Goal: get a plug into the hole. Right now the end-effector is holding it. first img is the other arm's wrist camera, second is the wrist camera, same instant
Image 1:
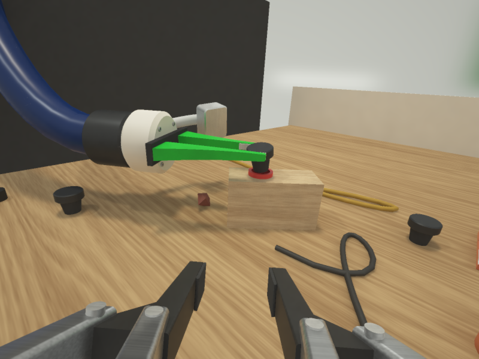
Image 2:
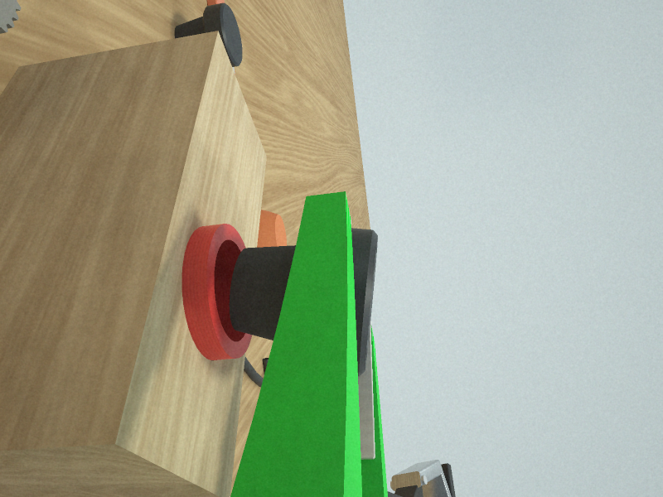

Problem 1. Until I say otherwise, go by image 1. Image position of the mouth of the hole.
(260, 170)
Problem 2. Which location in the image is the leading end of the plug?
(260, 169)
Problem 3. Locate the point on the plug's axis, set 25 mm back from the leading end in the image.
(259, 147)
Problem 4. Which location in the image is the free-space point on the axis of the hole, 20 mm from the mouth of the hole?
(262, 152)
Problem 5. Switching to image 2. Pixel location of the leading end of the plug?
(242, 289)
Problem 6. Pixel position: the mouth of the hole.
(234, 290)
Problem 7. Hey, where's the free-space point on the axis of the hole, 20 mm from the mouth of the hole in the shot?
(332, 280)
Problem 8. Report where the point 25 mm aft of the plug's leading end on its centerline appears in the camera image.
(367, 302)
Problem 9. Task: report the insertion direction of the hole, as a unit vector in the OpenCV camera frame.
[-0.98, 0.11, 0.14]
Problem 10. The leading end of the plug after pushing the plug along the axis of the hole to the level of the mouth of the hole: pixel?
(234, 289)
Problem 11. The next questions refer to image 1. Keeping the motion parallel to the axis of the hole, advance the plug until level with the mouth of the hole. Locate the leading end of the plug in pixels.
(260, 170)
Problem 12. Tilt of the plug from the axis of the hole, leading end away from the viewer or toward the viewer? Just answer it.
away
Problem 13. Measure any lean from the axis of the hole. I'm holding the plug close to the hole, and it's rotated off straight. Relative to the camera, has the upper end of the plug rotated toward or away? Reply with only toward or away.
toward
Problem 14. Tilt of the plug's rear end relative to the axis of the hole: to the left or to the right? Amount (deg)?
left, 6.9°
